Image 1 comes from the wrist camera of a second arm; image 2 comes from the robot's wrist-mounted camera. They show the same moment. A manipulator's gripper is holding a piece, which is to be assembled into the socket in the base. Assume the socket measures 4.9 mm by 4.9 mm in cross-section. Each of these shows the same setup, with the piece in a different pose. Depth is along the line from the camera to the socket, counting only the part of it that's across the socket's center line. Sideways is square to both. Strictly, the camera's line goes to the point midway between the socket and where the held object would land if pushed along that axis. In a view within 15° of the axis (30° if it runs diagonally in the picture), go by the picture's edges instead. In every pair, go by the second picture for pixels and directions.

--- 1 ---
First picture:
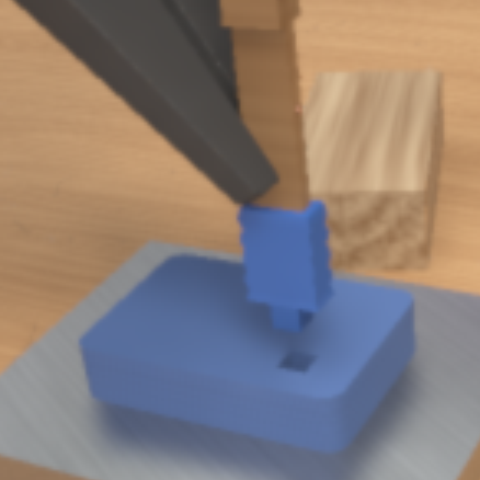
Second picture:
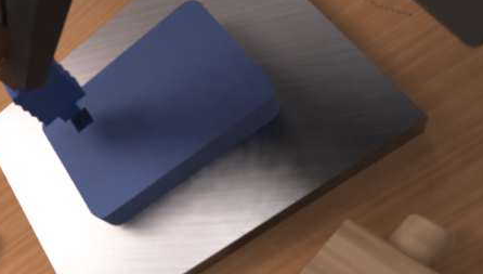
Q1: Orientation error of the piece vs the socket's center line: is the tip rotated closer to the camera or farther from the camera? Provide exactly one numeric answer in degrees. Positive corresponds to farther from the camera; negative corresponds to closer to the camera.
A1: 0
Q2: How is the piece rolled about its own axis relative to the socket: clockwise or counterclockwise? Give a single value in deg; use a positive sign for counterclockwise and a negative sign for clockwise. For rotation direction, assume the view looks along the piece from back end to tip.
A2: 0
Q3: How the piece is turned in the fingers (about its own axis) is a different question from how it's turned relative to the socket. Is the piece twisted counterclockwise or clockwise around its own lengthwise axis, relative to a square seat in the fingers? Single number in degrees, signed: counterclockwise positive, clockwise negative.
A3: 0
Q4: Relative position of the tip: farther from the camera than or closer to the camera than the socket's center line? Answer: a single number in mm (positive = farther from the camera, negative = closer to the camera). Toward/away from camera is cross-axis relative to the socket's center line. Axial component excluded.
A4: 0.0
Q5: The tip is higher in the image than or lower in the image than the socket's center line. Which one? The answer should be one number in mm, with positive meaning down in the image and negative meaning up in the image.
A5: 0.0
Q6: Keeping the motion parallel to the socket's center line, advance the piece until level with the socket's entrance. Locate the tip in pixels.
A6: [81, 119]
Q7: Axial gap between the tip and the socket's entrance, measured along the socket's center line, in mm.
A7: 7.0 mm

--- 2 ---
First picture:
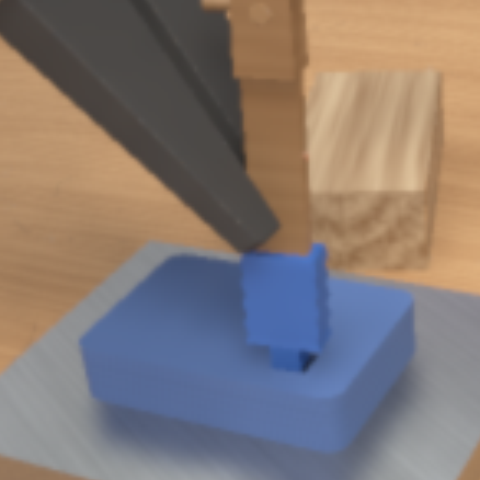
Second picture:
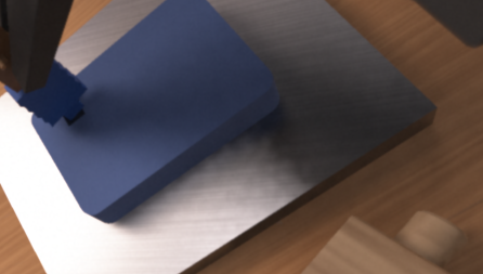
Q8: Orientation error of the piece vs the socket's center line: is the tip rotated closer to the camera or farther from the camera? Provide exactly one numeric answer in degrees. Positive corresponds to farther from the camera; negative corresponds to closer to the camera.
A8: 0
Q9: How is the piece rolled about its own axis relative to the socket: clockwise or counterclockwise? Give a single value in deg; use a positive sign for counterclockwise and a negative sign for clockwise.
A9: 9
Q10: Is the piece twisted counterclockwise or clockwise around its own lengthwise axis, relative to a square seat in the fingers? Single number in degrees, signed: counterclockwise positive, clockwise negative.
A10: 9
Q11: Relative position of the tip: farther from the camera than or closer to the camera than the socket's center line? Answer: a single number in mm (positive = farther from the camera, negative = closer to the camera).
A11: 0.8
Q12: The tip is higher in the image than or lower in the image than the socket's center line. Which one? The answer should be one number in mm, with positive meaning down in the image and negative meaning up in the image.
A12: -0.9
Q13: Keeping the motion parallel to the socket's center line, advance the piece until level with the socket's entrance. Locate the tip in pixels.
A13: [72, 107]
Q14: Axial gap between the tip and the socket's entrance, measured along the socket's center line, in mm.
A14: 0.2 mm

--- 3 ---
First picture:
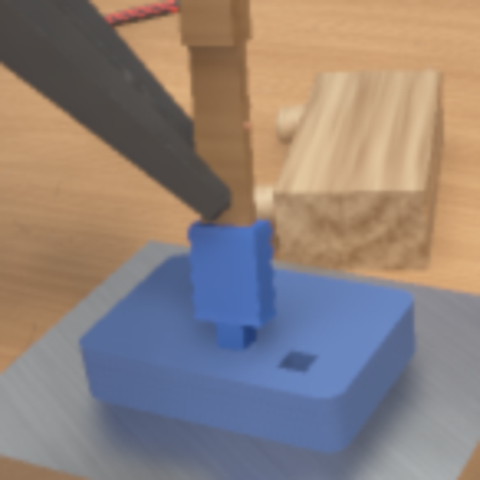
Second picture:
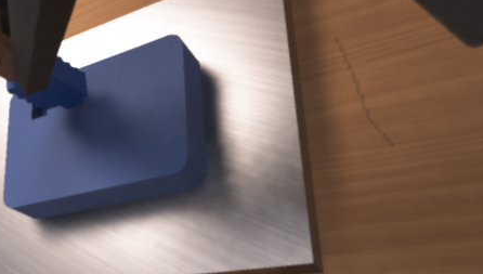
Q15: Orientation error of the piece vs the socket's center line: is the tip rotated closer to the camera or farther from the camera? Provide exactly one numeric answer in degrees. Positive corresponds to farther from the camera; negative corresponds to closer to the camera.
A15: 9
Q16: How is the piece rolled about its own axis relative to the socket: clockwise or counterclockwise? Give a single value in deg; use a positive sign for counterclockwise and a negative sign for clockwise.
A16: 2
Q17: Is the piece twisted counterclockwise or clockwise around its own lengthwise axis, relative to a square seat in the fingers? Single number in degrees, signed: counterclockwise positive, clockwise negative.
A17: -26
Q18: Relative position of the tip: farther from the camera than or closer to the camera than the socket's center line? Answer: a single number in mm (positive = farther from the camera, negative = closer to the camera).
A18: -8.1
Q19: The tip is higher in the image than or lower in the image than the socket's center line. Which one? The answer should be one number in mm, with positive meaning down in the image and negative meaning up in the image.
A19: -7.1
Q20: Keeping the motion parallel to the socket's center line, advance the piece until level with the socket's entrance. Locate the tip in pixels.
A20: [75, 98]
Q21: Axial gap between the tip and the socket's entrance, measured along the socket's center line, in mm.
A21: 0.6 mm
